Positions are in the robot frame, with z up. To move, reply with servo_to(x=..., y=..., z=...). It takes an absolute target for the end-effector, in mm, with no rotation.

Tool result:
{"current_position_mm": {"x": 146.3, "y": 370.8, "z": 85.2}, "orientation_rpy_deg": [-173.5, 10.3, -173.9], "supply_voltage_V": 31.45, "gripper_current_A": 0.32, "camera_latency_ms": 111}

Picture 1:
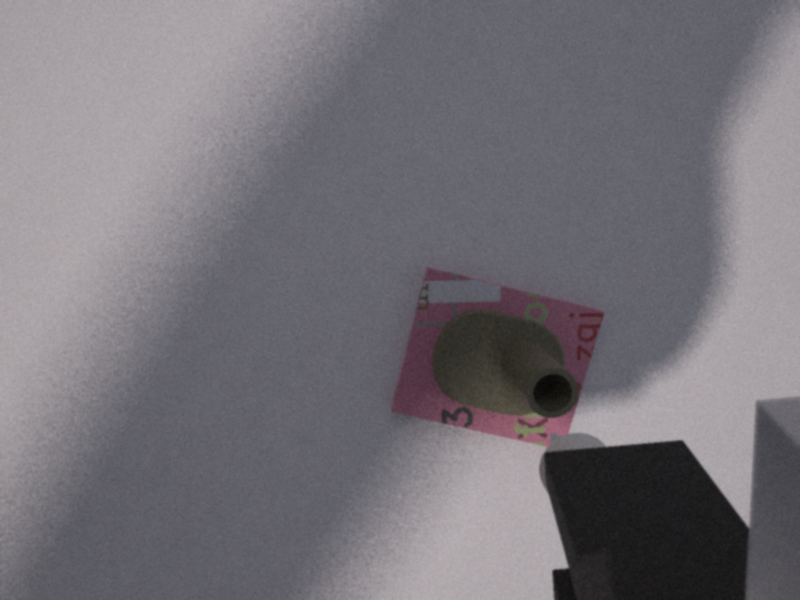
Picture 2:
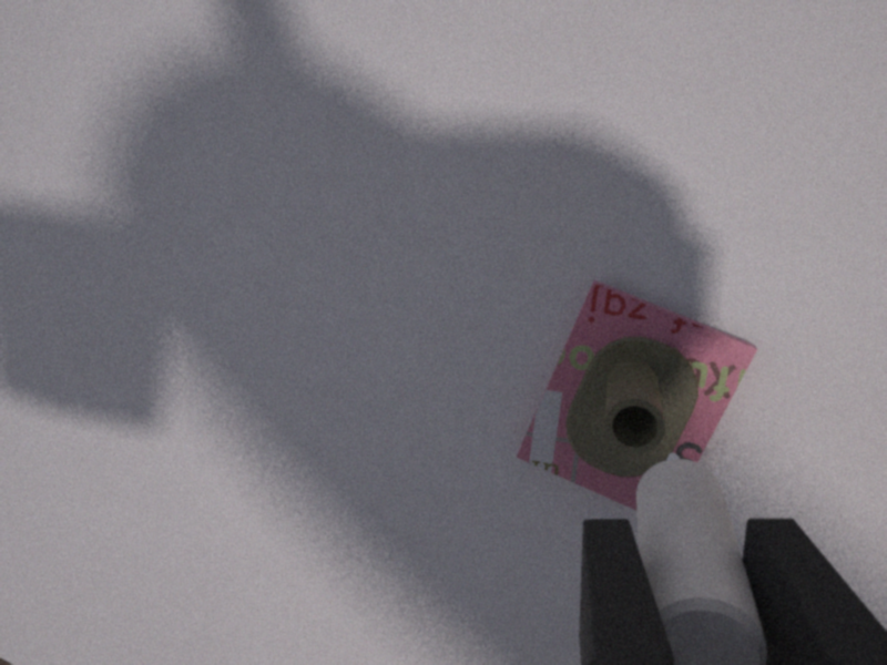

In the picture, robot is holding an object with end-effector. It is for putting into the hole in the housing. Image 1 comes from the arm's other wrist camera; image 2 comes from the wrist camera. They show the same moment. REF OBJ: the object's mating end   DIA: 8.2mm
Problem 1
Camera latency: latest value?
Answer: 111 ms
